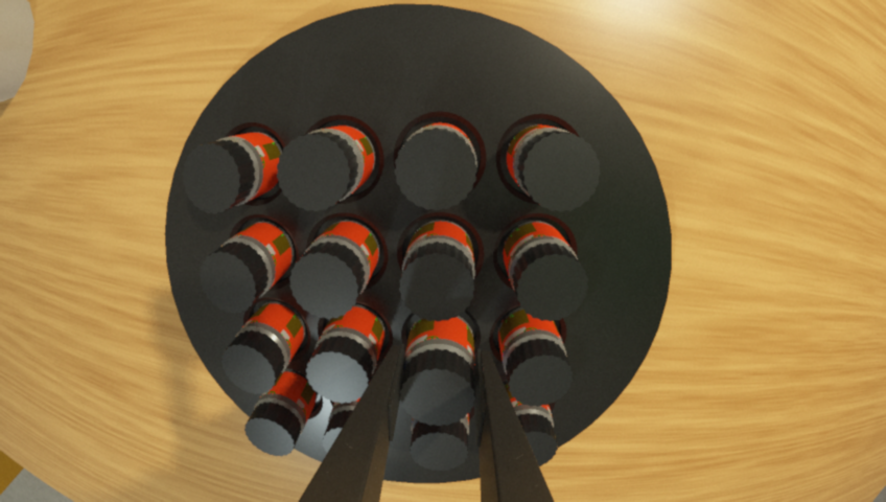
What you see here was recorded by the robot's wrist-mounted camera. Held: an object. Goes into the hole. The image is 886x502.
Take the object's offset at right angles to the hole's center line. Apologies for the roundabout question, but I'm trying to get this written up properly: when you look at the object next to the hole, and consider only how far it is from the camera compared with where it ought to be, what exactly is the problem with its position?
It's too close to the camera
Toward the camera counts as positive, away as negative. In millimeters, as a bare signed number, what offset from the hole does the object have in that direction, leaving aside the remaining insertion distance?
6.9
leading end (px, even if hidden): (441, 337)
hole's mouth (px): (440, 337)
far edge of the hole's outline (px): (439, 366)
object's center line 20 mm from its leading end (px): (439, 364)
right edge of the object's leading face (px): (468, 338)
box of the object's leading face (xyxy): [414, 313, 468, 359]
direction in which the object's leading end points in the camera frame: [0.03, -0.33, 0.94]
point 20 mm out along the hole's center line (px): (439, 363)
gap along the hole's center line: 10.7 mm
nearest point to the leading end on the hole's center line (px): (440, 350)
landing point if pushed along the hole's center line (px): (442, 324)
